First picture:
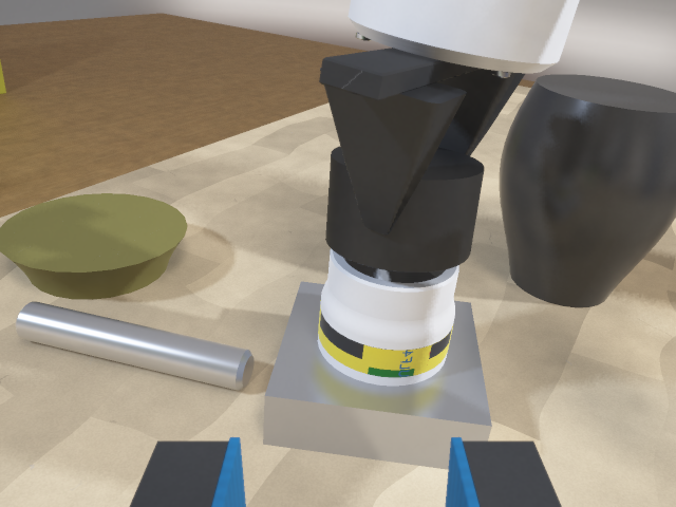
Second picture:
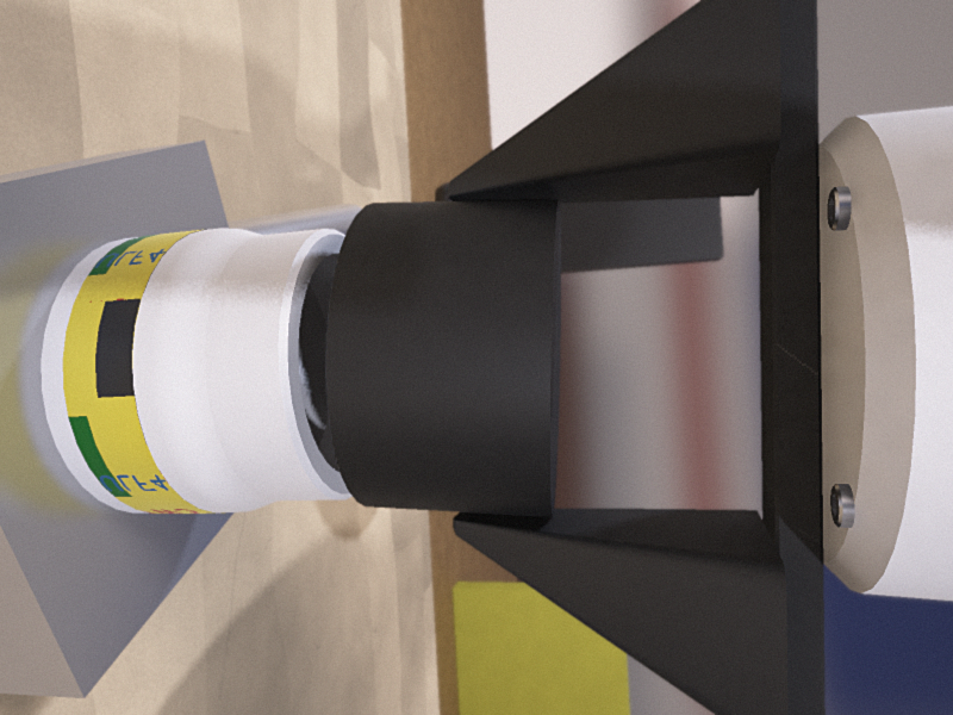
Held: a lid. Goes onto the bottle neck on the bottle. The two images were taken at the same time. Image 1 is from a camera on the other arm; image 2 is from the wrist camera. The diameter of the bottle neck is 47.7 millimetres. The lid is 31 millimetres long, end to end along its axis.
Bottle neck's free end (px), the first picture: (394, 255)
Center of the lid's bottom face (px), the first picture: (397, 242)
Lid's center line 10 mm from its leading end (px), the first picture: (400, 216)
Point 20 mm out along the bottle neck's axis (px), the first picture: (401, 205)
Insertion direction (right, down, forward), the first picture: [-0.09, 0.88, 0.47]
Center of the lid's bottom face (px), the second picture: (379, 354)
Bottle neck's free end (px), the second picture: (349, 363)
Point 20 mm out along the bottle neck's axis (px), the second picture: (458, 357)
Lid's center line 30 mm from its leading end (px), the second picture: (551, 358)
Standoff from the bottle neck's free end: 6.0 mm
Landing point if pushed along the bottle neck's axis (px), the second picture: (347, 356)
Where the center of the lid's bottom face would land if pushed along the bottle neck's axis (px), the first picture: (395, 257)
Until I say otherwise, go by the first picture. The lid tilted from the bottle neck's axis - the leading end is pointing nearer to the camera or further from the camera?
Nearer
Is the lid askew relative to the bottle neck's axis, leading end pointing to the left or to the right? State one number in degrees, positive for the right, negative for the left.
2
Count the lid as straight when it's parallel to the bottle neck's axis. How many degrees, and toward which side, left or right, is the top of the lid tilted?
2 degrees, left
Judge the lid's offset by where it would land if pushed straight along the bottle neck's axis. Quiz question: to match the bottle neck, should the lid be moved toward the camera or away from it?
Away from it
